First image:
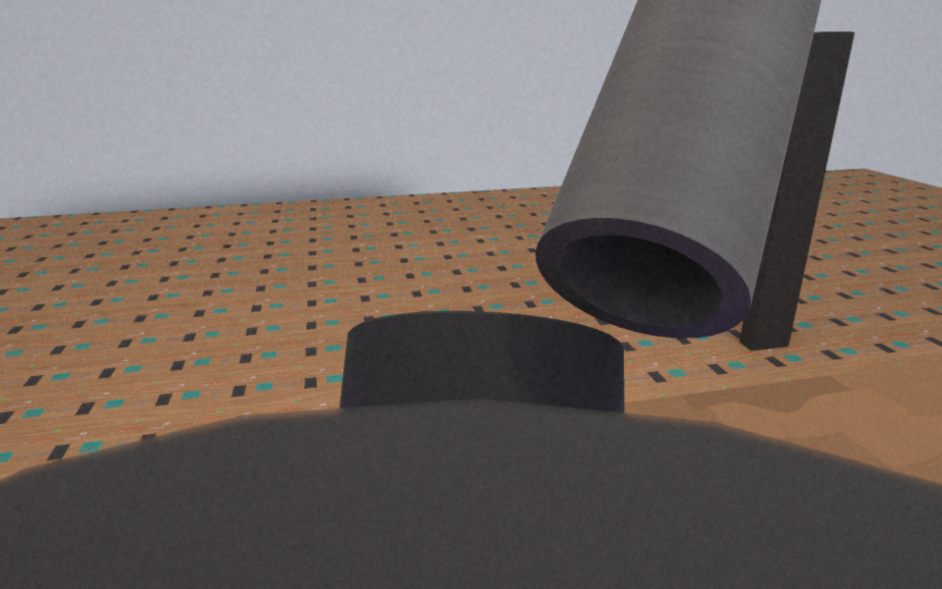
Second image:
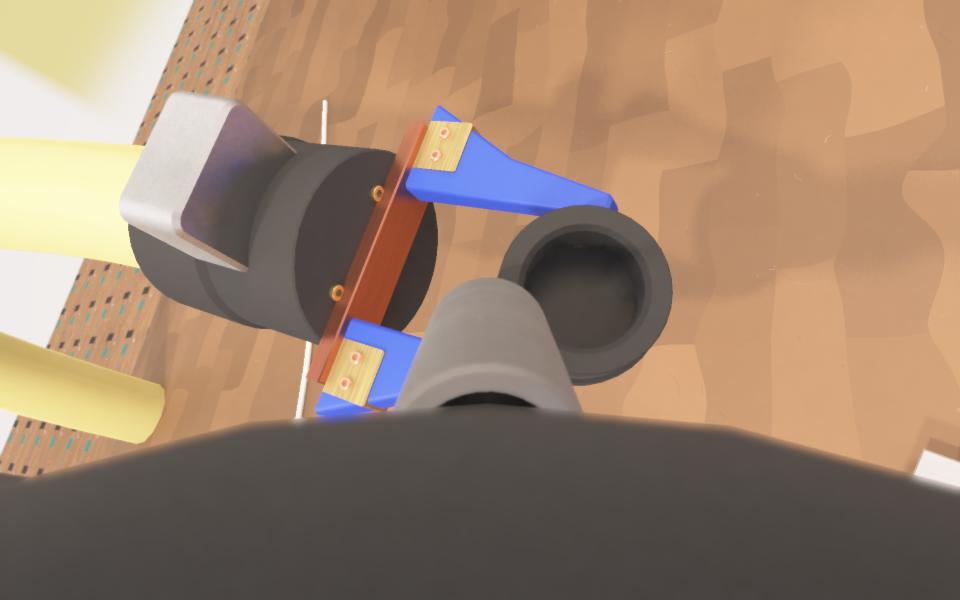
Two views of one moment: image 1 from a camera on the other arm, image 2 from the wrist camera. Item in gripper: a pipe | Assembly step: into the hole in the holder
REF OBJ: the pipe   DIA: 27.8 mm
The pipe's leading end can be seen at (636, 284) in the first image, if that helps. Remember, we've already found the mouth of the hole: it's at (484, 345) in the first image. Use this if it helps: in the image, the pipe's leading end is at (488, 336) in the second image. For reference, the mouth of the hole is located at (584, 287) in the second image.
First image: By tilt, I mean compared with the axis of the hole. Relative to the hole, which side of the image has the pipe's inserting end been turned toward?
Left
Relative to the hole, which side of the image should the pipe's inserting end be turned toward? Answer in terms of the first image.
Right
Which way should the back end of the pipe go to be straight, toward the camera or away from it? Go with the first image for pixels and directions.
Toward the camera, by 11°.
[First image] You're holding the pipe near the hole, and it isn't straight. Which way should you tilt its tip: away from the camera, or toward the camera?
away
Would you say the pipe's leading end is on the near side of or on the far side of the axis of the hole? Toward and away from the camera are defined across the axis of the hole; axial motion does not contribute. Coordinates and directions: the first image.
Near side
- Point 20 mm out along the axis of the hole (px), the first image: (490, 225)
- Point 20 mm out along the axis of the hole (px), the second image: (594, 269)
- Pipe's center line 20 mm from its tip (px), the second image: (488, 360)
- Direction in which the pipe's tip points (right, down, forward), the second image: [0.01, -0.19, 0.98]
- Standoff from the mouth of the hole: 5.4 mm
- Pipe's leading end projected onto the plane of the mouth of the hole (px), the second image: (489, 339)
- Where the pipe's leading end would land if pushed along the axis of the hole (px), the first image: (637, 324)
